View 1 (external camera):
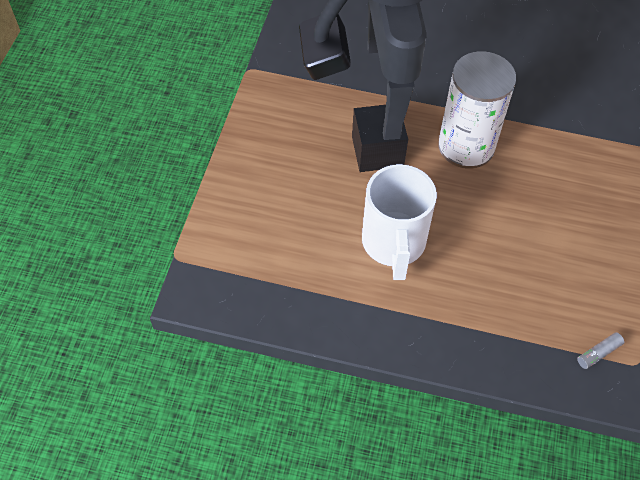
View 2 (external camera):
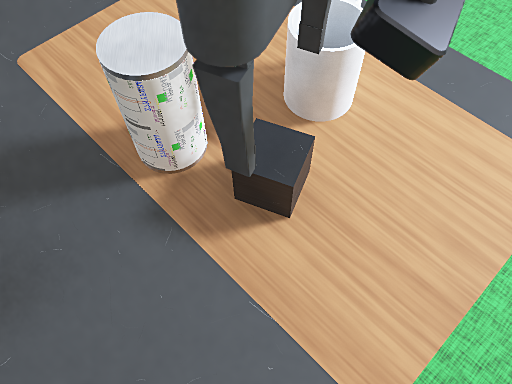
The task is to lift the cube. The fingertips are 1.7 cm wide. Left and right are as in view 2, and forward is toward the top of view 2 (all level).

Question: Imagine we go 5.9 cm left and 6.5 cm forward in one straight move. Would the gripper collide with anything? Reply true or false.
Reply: true
